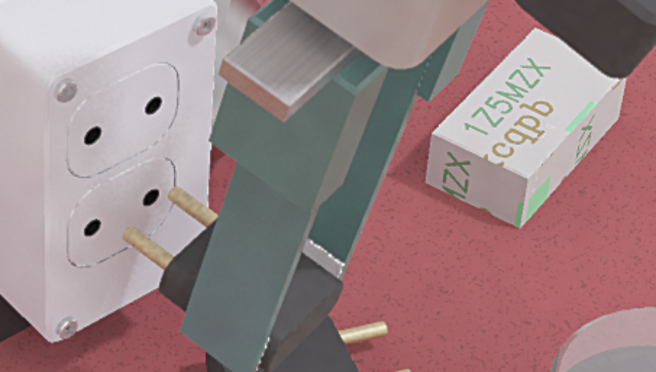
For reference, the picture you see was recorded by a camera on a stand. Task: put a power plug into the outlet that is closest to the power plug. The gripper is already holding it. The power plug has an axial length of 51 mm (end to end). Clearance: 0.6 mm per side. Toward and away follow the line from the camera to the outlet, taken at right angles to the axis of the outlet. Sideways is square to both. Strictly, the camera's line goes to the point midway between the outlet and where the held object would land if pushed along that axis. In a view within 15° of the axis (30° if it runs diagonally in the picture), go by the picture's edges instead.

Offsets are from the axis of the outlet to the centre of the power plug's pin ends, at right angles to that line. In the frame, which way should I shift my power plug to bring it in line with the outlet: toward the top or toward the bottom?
bottom
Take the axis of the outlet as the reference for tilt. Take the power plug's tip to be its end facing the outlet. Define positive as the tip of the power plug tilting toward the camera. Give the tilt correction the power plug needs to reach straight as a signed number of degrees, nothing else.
-18
